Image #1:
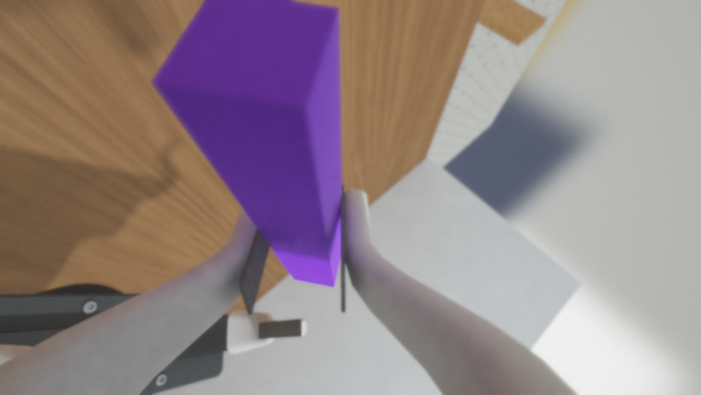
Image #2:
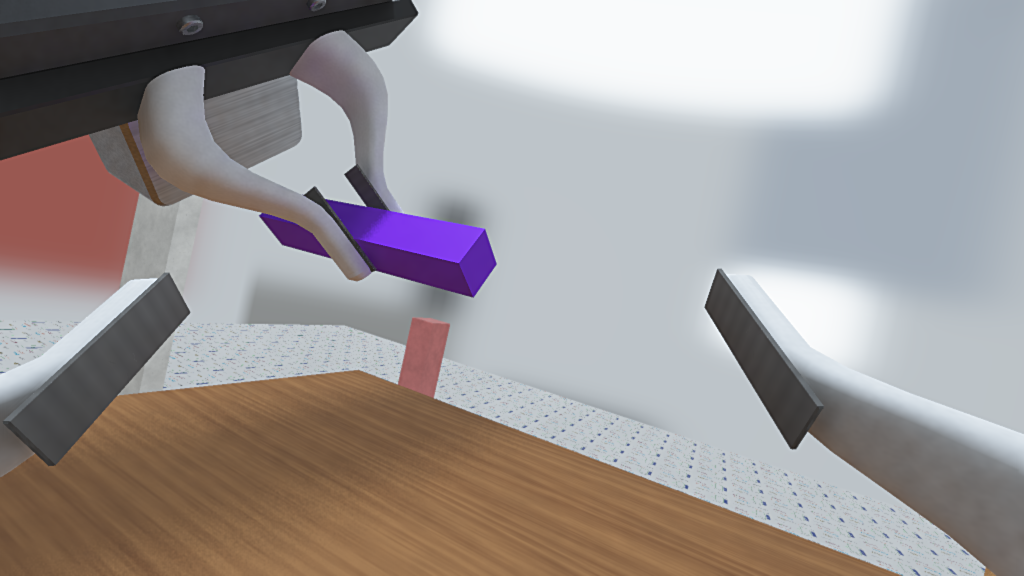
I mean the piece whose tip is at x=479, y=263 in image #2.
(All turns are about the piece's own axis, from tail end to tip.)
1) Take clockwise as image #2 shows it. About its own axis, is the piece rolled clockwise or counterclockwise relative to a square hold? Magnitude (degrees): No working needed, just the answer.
counterclockwise, 12°
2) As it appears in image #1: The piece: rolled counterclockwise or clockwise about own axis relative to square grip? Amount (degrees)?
clockwise, 12°
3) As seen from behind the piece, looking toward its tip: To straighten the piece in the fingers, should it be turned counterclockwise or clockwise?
counterclockwise
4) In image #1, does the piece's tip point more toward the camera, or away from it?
away
